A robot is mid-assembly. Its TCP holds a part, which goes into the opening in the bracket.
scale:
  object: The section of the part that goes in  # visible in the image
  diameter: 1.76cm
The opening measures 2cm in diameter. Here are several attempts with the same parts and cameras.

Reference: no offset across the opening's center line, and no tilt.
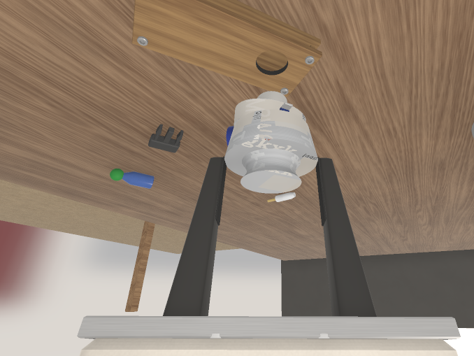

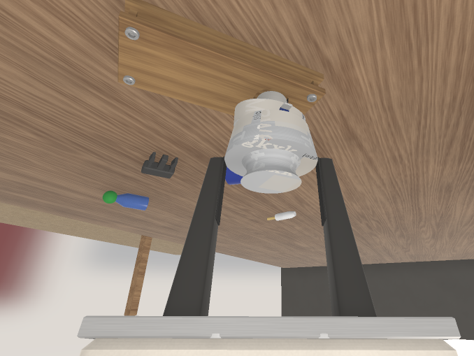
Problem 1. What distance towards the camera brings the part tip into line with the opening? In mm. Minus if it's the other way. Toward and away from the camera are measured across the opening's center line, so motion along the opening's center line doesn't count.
-0.1
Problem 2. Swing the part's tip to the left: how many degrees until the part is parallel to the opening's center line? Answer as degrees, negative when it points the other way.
0
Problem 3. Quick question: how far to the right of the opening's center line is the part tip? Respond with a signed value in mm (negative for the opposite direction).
0.3
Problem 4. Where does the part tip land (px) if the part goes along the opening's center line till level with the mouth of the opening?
(271, 100)

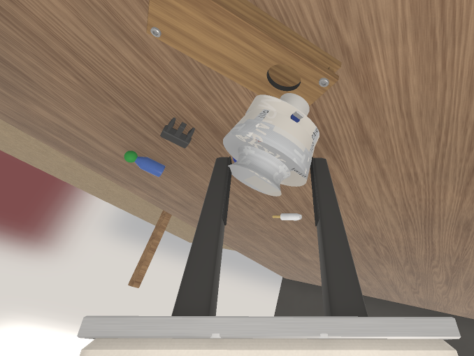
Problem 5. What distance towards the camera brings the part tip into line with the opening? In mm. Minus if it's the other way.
1.5
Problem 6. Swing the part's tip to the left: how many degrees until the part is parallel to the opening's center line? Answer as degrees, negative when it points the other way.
10
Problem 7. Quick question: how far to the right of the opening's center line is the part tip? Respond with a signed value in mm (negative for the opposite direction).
10.4
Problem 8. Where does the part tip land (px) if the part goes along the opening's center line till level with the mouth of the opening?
(300, 85)

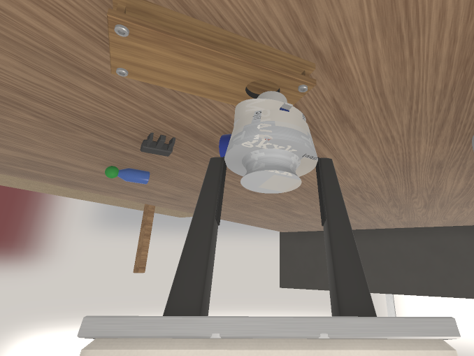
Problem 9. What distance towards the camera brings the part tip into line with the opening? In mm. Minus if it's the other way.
-0.5
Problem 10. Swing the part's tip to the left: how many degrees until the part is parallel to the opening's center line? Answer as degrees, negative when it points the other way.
0
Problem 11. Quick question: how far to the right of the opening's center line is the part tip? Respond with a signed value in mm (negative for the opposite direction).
5.2
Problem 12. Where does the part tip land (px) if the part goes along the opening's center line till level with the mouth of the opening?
(271, 90)

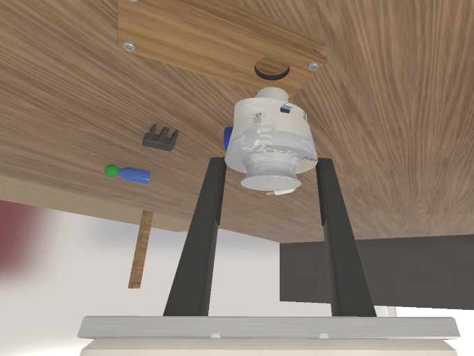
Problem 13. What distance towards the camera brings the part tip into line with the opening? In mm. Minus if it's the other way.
2.9
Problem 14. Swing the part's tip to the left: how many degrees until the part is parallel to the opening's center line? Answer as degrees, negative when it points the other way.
0
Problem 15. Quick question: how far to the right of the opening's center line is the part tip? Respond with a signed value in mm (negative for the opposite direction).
0.1
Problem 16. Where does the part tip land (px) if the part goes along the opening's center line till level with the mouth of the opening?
(272, 72)

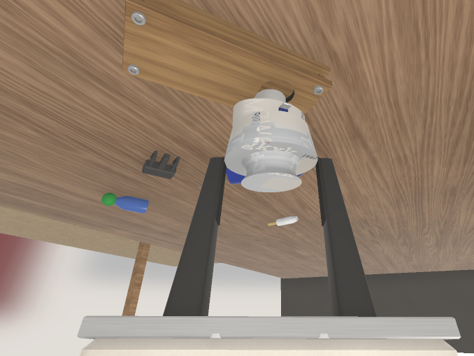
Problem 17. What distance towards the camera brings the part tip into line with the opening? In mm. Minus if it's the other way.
1.5
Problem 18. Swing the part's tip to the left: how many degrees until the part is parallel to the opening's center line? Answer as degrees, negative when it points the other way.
-2
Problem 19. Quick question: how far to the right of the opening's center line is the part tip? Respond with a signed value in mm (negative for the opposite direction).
-3.8
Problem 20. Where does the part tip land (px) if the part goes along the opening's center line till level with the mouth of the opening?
(269, 94)

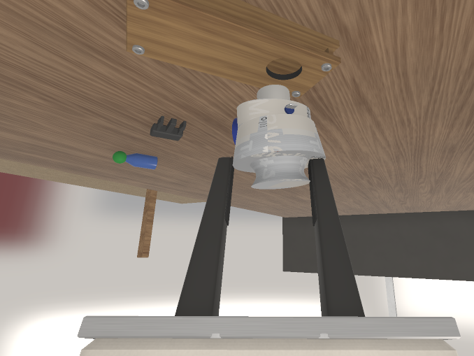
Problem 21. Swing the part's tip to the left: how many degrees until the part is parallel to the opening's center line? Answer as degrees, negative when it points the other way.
-5
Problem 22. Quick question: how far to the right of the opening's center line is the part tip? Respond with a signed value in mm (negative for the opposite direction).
-6.0
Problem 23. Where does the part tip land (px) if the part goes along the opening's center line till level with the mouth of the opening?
(273, 69)

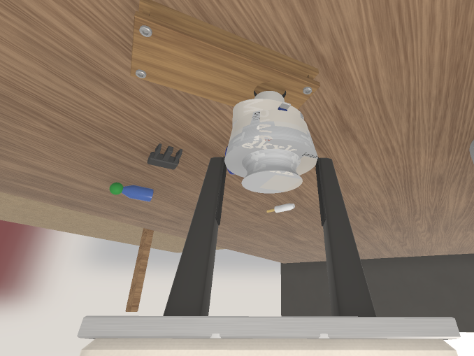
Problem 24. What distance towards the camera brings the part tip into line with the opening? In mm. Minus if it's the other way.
-9.4
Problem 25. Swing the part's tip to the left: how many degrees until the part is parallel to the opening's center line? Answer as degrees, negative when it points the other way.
-2
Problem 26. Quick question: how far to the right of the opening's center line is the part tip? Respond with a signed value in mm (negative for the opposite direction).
-0.6
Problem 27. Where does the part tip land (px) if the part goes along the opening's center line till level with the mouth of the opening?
(269, 82)
